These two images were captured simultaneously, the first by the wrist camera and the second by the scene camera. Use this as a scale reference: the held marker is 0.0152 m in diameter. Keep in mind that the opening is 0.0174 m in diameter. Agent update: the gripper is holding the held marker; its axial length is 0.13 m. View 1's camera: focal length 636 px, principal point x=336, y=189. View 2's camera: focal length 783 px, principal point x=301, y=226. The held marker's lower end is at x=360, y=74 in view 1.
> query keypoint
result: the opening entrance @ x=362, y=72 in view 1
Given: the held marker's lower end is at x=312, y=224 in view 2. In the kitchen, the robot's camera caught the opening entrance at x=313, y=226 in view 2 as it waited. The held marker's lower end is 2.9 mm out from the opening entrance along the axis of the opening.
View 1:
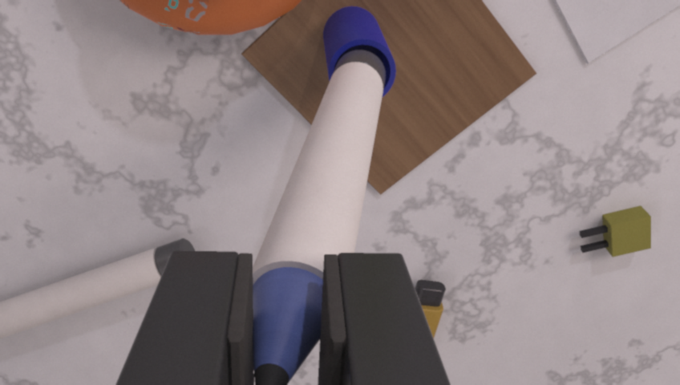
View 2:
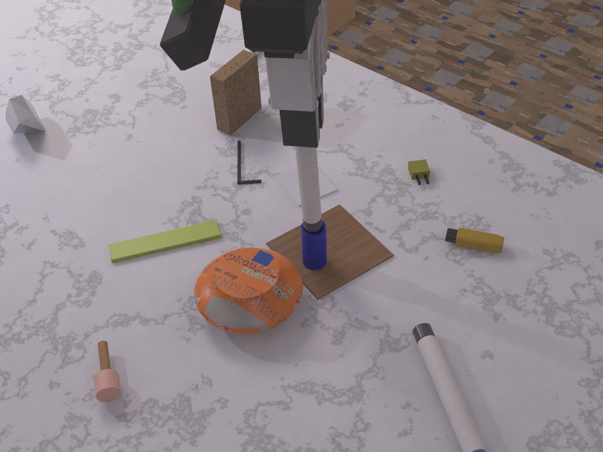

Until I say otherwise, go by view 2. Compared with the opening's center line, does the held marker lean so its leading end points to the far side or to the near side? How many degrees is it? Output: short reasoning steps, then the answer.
If it were straight, the held marker would be seen about 44° from end-on
It's seen about 34° from end-on
Its back end leans 44 - 34 = 10° to the near side, so its leading end points to the far side
Answer: 10° to the far side

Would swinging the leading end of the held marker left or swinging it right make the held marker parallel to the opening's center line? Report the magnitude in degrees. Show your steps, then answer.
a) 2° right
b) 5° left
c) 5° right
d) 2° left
Leading end at x=312, y=224
50 mm back along its center line: x=309, y=188
If it were straight, that would be at x=311, y=179
The difference has a component of 2.1 px left
At about 1.31 px/mm, that's 2.1 / 1.31 = 1.6 mm
Its back end leans asin(1.6 / 50) = 2° that way, so its leading end points right
Answer: d

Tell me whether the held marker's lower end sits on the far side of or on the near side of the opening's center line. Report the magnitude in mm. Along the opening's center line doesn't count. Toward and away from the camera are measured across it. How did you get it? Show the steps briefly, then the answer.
View 2: leading end at x=312, y=224, opening at x=313, y=226
View 1: leading end at x=360, y=74, opening at x=362, y=72
Let g be the gap along the axis, d the offset away from view 2's camera, and s the offset to the right in view 2
s ≈ -0.7 mm
In view 2 it looks 1.5 mm out along the axis: 0.69 g + 0.72 d = 1.5
In view 1 it looks -0.7 mm across the axis (right is positive): 0.99 d - 0.16 s = -0.7
Solving: g = 3.0 mm, d = -0.8 mm
Answer: 0.8 mm to the near side

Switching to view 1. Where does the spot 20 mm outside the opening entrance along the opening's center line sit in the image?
x=368, y=95

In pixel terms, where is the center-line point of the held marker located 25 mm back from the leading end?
x=351, y=103

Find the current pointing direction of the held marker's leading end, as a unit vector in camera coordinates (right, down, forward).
[0.12, -0.47, 0.88]

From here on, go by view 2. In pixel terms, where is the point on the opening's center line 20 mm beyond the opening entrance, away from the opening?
x=313, y=209

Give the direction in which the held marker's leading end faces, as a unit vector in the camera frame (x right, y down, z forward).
[0.06, 0.55, 0.83]

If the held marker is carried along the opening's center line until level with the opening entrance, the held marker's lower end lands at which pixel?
x=312, y=227

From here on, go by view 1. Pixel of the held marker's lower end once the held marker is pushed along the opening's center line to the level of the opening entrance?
x=359, y=70

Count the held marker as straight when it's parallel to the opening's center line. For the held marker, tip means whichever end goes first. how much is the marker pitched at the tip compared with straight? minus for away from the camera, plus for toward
-3°

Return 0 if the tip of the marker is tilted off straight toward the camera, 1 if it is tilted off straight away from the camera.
1

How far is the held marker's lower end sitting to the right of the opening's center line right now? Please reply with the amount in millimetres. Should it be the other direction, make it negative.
-0.7
